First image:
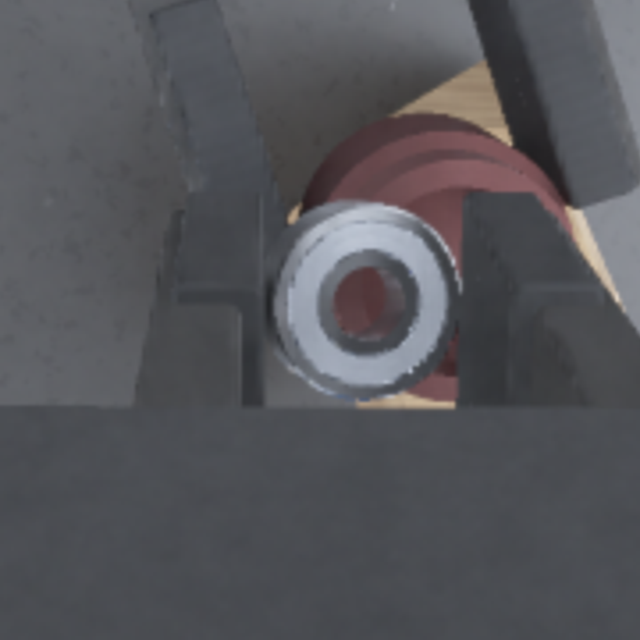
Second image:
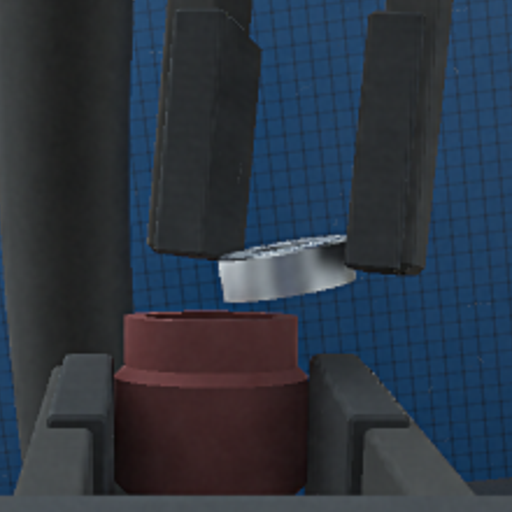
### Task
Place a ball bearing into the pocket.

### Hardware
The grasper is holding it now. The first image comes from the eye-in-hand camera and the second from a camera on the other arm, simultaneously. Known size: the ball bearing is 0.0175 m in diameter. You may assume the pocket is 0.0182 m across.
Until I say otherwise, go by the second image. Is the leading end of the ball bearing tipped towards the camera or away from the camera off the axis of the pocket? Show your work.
If it were straight, the ball bearing would be seen about 88° from end-on
It's seen about 84° from end-on
Its tail end leans 88 - 84 = 4° towards the camera, so its leading end points away from the camera
=> away
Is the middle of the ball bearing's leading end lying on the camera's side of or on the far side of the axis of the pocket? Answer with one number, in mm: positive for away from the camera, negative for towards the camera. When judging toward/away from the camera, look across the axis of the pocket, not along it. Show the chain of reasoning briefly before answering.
The second image: leading end at (289, 288), pocket at (211, 315)
The first image: leading end at (351, 296), pocket at (458, 282)
Let g be the gap along the axis, d the offset away from the second image's camera, and s the offset to the right in the second image
s ≈ 10.4 mm
In the second image it looks 3.7 mm out along the axis: 1.0 g + 0.06 d = 3.7
In the first image it looks -5.3 mm out along the axis: 0.29 g + 0.85 d - 0.45 s = -5.3
Solving: g = 3.8 mm, d = -2.0 mm
=> -2.0
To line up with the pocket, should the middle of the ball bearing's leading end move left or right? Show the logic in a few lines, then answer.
Leading end at (289, 288), pocket at (211, 315)
Gap along the axis ≈ 3.8 mm
Pushed straight in, it lands at (289, 317)
Its miss has a component of 78.2 px right
Scale that way ≈ 7.51 px/mm
Offset = 78.2 / 7.51 = 10.4 mm
=> left
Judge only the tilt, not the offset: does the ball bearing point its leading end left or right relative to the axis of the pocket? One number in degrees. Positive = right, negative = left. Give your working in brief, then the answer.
Leading end at (289, 288)
10 mm back along its center line: (277, 213)
If it were straight, that would be at (290, 212)
The difference has a component of 13.4 px left
At about 7.69 px/mm, that's 13.4 / 7.69 = 1.7 mm
Its tail end leans asin(1.7 / 10) = 10° that way, so its leading end points right
=> 10
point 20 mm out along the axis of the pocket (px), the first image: (504, 336)
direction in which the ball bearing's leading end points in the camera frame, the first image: [-0.22, -0.09, 0.97]
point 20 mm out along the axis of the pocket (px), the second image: (212, 165)
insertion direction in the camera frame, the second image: [0.00, 0.99, 0.11]
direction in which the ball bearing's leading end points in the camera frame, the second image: [0.18, 0.97, 0.16]
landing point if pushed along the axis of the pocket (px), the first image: (345, 286)
